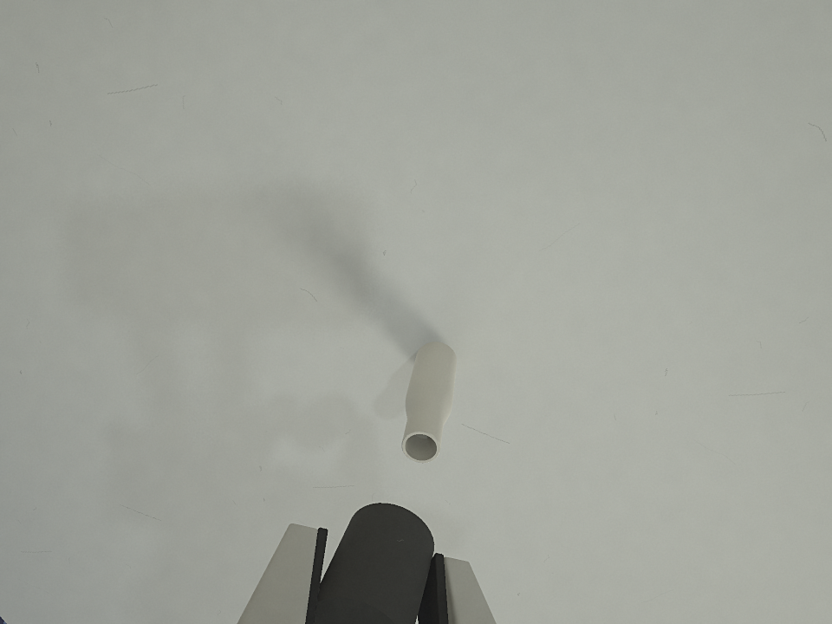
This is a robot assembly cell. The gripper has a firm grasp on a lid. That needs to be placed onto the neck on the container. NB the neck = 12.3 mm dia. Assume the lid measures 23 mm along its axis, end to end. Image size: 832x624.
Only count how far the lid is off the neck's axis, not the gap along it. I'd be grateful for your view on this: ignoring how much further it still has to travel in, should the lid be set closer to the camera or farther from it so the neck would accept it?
farther
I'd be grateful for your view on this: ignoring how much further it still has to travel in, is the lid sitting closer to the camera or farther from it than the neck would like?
closer
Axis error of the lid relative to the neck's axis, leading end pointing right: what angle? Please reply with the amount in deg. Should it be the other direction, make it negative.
7
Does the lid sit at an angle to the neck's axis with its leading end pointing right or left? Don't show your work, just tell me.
Right
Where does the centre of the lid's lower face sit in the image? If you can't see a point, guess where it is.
(391, 538)
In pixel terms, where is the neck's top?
(420, 447)
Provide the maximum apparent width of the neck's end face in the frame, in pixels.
39 px
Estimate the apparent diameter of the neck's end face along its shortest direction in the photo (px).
32 px
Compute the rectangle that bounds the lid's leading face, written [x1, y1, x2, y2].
[349, 501, 434, 572]
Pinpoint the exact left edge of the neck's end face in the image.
(401, 443)
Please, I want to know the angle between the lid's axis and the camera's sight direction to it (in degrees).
47°
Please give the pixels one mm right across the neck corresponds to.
3.2
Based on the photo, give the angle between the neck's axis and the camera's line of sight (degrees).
37°
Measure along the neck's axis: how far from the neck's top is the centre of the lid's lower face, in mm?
54.8 mm
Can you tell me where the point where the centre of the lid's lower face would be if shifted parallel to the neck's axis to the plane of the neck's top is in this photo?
(420, 396)
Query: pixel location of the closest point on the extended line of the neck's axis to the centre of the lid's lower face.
(393, 602)
